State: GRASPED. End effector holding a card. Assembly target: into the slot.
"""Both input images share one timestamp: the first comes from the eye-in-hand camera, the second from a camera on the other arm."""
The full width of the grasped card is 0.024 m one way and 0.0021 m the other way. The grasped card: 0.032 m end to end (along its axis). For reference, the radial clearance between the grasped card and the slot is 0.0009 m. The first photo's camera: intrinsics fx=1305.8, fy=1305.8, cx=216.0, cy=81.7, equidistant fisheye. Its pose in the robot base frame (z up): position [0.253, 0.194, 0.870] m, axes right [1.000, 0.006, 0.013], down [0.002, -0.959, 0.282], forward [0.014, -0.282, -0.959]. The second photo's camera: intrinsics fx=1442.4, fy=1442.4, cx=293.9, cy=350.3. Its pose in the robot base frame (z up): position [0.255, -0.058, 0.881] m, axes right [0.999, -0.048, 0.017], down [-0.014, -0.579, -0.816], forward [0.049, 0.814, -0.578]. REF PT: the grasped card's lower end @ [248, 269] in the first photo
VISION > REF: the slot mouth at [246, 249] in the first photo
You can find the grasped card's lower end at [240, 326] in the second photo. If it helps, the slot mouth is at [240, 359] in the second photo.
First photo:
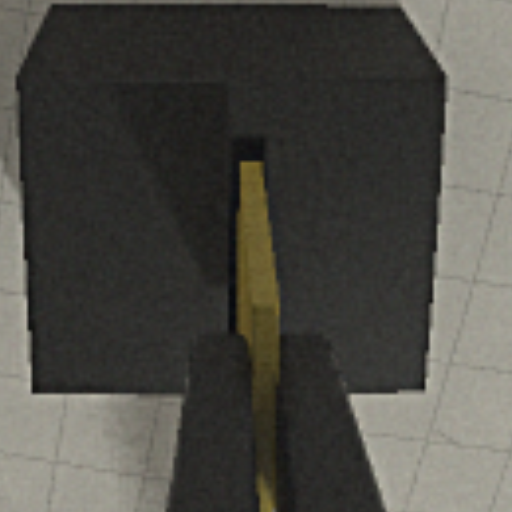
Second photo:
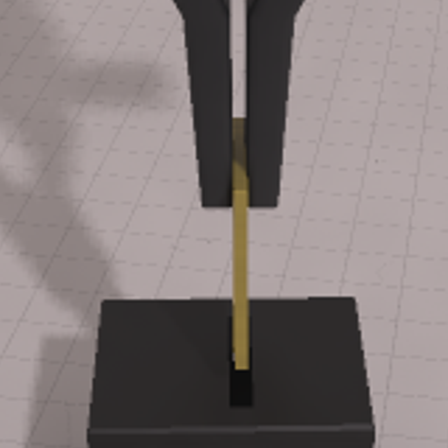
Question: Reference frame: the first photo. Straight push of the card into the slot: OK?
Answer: Yes. It's lined up and straight, so slide it straight in.
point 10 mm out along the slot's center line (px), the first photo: [249, 289]
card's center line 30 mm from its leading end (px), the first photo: [261, 421]
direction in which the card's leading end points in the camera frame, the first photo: [-0.01, -0.28, 0.96]
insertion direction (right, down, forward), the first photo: [-0.01, -0.28, 0.96]
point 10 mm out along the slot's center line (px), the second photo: [240, 309]
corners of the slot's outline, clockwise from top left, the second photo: [228, 316], [250, 316], [253, 406], [229, 407]
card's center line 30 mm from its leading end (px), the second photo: [239, 164]
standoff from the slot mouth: 6.3 mm
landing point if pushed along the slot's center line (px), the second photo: [240, 358]
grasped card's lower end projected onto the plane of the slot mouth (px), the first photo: [246, 245]
